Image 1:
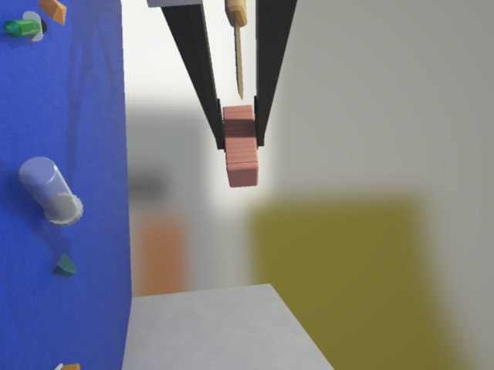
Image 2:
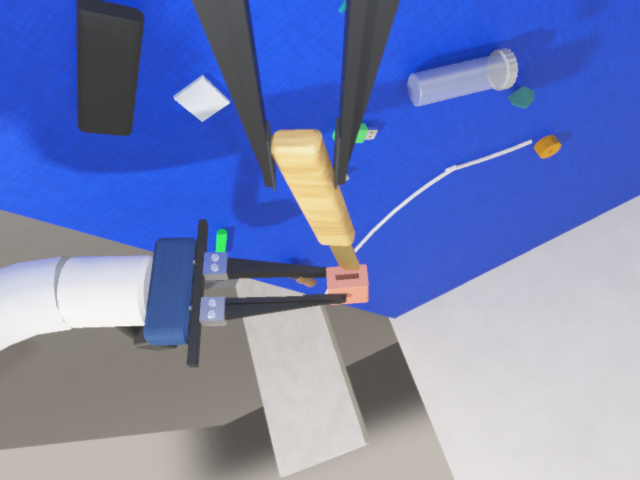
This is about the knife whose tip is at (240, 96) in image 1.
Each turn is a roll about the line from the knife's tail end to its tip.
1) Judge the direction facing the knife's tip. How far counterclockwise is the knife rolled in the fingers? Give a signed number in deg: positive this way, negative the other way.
+11
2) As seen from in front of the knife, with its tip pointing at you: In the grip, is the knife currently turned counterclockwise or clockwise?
Counterclockwise
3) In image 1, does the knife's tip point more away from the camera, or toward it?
Toward
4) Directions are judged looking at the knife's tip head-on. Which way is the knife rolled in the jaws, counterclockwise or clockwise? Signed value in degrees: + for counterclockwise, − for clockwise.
+11
